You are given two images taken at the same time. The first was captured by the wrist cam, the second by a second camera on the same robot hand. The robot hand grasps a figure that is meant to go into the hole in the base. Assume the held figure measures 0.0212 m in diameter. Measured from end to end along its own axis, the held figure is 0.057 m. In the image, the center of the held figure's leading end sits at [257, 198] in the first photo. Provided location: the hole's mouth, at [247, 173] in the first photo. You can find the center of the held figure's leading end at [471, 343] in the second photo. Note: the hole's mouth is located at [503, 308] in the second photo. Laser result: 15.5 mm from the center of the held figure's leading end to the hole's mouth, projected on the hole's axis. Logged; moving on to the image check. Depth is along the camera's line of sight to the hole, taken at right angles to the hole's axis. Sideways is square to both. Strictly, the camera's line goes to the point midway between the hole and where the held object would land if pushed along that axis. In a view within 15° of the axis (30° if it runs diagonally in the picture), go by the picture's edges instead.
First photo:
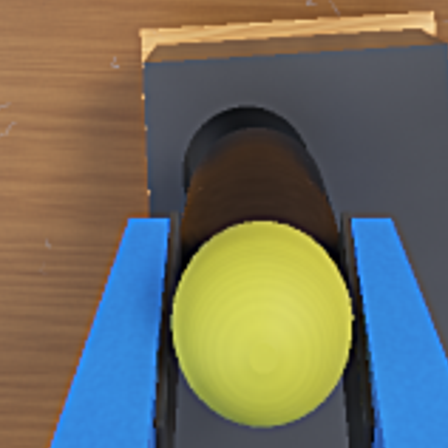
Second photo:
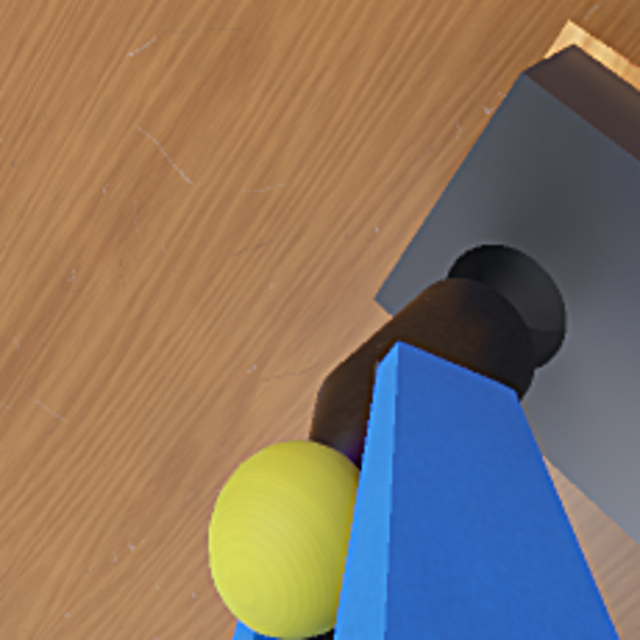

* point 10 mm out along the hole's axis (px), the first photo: [247, 188]
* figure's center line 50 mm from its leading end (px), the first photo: [262, 327]
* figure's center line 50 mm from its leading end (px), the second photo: [285, 546]
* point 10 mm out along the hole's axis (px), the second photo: [480, 334]
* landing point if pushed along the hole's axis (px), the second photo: [508, 302]
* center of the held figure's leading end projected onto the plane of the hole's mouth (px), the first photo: [255, 173]
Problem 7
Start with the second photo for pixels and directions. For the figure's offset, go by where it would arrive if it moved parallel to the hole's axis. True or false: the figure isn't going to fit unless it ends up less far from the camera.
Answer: False
